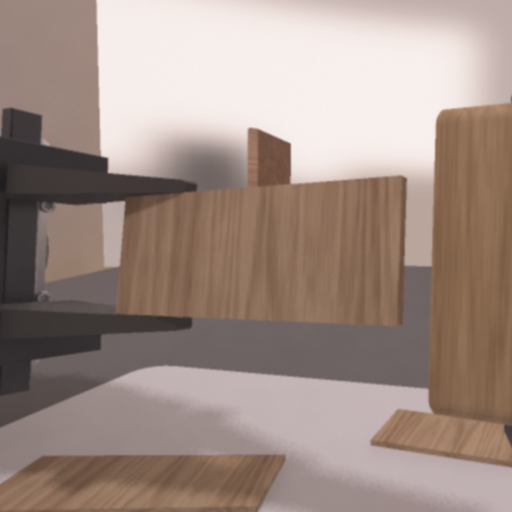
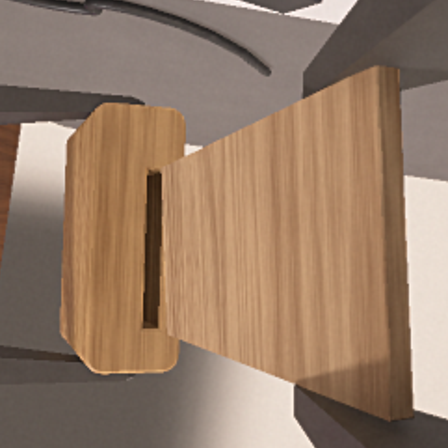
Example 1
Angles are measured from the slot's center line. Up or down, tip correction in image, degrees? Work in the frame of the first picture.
Down 2°
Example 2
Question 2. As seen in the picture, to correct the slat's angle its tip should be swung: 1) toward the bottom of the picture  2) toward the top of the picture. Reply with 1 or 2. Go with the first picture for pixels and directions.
1
